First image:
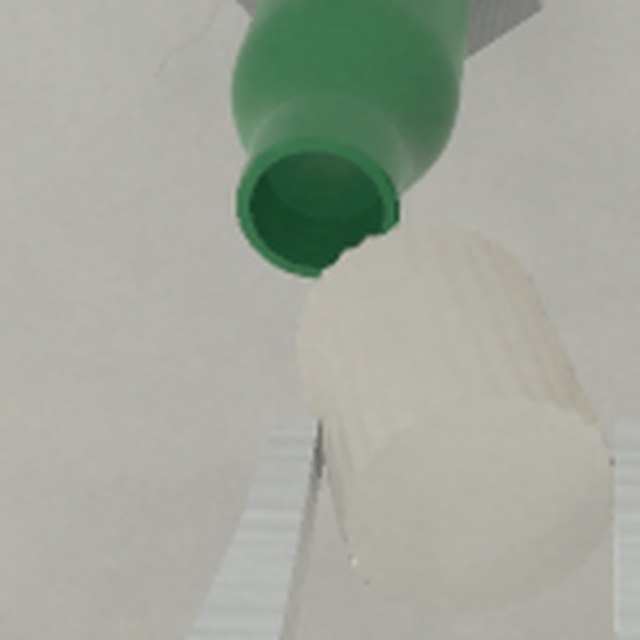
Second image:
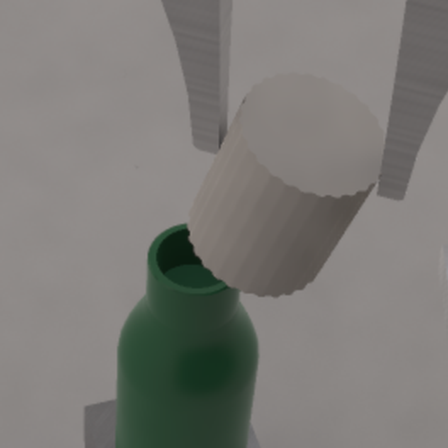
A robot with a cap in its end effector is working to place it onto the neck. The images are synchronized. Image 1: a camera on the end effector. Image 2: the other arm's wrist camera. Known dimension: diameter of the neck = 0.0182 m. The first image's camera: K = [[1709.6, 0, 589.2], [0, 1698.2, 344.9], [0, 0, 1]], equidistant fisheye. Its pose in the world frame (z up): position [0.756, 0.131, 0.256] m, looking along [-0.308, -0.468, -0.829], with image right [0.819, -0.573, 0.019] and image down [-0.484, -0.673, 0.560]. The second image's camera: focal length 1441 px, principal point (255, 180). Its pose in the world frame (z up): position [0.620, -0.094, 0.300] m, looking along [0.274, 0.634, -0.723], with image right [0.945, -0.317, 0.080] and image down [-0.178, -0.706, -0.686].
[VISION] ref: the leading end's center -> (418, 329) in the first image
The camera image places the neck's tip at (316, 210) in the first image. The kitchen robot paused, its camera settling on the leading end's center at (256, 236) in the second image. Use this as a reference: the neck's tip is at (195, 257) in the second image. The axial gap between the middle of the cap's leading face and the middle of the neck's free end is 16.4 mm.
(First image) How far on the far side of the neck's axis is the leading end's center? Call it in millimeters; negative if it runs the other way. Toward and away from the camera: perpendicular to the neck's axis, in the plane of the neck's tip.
2.3

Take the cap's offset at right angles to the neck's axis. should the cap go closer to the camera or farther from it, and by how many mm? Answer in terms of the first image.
closer to the camera, 2.3 mm

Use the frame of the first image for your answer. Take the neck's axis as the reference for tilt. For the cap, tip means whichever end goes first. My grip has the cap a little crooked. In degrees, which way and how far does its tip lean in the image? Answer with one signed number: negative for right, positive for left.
14°

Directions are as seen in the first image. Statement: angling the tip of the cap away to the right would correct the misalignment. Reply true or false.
true

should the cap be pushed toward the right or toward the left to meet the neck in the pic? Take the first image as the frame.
toward the left
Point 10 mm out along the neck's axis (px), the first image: (305, 257)
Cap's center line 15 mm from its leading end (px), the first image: (448, 415)
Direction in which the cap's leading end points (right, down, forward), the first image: [-0.27, -0.55, 0.79]
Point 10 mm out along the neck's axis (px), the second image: (198, 222)
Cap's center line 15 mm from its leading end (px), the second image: (284, 186)
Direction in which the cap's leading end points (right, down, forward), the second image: [-0.31, 0.59, 0.75]
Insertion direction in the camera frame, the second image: [-0.08, 0.69, 0.72]
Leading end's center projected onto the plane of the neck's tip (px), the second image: (249, 294)
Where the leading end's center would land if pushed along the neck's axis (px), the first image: (428, 248)

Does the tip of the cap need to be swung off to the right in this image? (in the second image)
Yes.

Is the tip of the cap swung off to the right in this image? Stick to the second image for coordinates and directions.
No.
